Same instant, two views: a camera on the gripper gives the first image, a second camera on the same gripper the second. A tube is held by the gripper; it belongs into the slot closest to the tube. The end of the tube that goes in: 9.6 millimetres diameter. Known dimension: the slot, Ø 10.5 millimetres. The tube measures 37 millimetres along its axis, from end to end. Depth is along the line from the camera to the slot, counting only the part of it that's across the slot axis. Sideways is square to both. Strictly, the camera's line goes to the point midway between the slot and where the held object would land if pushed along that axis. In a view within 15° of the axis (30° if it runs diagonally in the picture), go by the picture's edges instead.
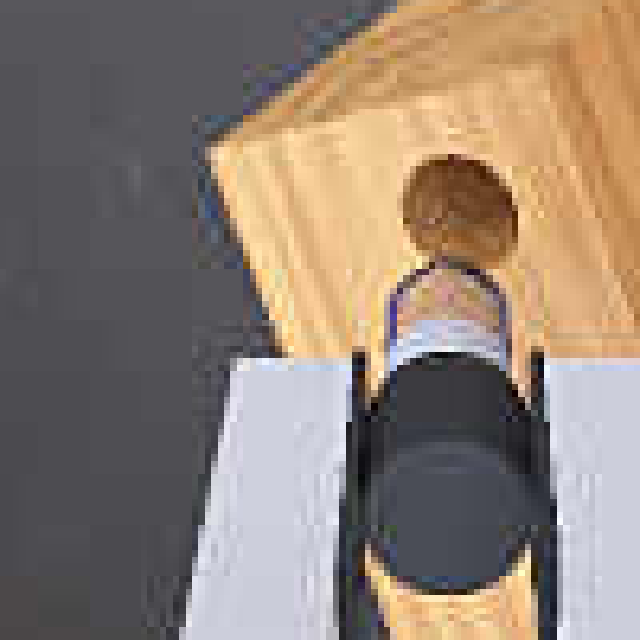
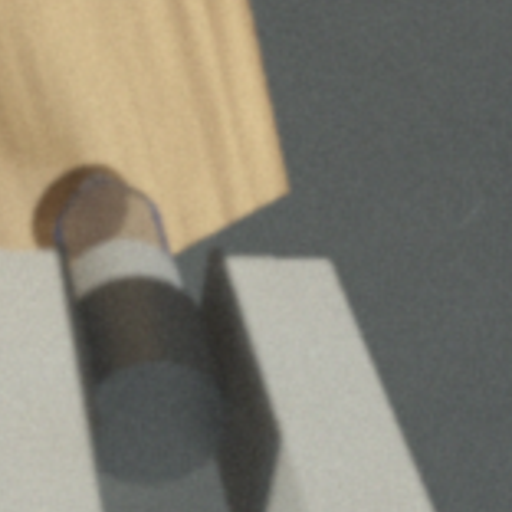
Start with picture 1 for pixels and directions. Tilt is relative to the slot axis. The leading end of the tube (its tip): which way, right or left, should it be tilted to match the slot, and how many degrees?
Right, 17°

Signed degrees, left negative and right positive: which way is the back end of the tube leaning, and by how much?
+17°

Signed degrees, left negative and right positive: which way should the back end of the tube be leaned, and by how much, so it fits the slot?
-17°

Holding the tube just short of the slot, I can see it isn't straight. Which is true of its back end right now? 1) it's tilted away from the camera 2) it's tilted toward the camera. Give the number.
2

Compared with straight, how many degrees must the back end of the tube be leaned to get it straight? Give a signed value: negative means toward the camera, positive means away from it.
+14°

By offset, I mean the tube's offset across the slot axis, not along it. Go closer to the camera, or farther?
Closer.
